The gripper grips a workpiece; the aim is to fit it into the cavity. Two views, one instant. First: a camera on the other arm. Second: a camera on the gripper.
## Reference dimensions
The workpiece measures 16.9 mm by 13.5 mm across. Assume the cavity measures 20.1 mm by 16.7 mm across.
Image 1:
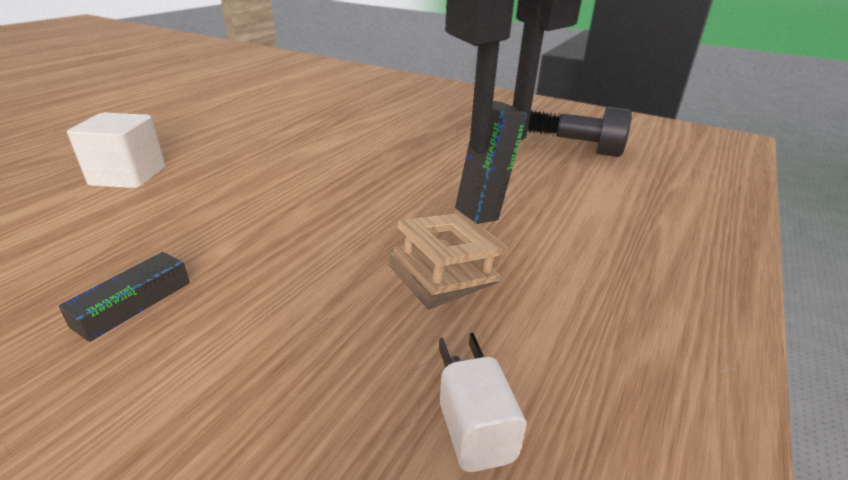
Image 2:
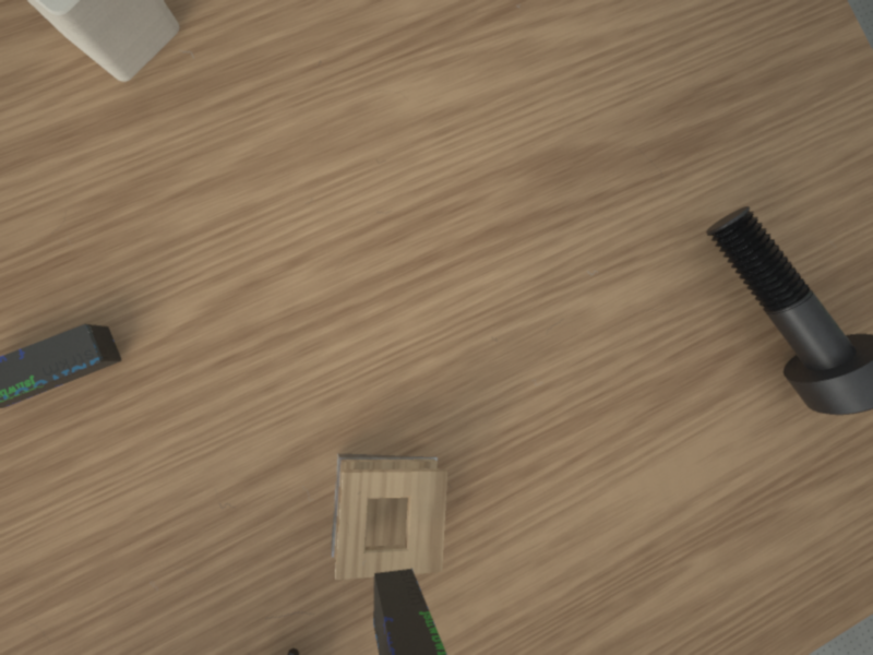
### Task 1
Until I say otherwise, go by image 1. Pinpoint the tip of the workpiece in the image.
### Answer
[476, 215]
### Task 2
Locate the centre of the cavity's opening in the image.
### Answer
[449, 234]
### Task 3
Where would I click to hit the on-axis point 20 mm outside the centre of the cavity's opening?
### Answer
[457, 199]
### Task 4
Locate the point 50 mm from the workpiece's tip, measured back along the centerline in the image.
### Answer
[501, 110]
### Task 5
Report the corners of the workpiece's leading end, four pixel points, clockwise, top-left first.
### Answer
[456, 209], [475, 206], [495, 220], [477, 224]
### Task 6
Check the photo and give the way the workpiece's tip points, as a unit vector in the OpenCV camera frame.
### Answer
[-0.17, 0.87, 0.47]
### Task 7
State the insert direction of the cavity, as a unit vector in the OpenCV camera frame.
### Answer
[-0.17, 0.87, 0.47]
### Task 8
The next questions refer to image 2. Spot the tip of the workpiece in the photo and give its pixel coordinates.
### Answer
[392, 594]
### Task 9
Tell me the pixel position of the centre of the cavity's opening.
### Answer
[388, 524]
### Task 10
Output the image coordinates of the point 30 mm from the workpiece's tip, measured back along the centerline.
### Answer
[409, 653]
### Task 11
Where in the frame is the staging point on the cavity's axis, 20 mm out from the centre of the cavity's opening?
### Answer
[396, 546]
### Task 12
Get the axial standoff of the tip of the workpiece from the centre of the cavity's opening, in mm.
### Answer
19.3 mm
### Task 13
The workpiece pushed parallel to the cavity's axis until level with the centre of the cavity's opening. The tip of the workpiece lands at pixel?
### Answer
[385, 567]
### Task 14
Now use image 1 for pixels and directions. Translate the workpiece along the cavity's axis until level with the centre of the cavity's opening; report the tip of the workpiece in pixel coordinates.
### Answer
[467, 250]
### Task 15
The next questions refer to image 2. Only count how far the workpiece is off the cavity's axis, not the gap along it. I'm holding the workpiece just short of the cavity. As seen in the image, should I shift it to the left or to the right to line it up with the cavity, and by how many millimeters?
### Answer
To the right, 6.1 mm
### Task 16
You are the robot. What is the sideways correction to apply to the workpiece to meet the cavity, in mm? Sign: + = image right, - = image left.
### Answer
+6.1 mm
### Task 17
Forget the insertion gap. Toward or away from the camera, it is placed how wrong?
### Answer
Too far away from the camera
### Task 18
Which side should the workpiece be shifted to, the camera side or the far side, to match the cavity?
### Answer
The camera side, 15.3 mm.
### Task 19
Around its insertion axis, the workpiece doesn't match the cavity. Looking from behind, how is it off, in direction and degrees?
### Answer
Counter-clockwise by 3.0°
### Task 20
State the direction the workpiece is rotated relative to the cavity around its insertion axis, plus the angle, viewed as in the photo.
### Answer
counterclockwise, 3.0°
